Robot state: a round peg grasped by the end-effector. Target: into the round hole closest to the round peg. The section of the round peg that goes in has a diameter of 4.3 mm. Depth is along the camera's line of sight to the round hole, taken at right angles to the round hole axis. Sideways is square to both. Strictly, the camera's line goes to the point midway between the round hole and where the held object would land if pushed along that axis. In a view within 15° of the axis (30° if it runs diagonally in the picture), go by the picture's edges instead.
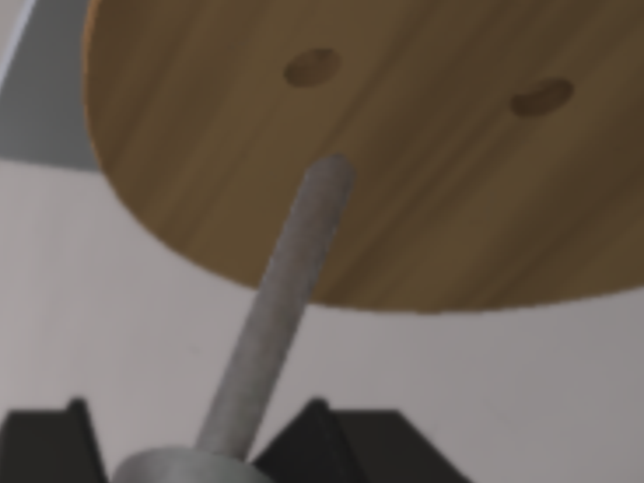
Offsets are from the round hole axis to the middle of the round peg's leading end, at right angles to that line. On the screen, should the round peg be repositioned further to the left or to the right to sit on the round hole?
It should be repositioned further to the left.
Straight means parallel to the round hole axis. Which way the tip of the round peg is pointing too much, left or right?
It points too much to the right.
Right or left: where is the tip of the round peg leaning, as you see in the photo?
right
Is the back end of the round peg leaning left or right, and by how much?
Left, 18°
